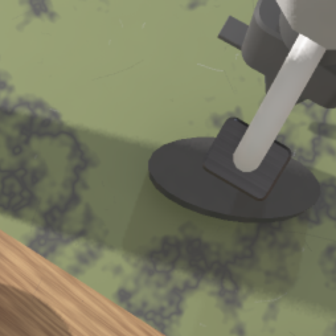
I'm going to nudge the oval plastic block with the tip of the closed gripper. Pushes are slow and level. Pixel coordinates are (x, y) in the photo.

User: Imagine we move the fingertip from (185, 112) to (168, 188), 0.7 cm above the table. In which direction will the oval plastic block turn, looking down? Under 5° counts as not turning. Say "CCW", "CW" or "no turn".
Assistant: CCW
